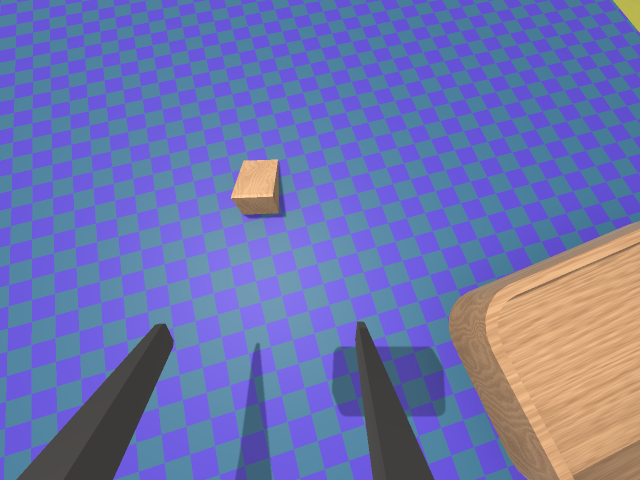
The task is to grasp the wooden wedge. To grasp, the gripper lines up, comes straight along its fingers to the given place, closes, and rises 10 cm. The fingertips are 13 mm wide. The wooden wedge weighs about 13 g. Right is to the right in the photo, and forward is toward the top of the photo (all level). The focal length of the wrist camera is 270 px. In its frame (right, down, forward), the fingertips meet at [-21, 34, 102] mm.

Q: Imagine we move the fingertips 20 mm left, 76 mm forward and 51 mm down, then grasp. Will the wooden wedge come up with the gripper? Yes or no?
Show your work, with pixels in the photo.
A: Open fingertips: [197, 202] and [308, 201]
Their height above the table: 36 mm
Way in: clear.
Between the pads: nothing. They close 9 mm short of it.
Answer: No
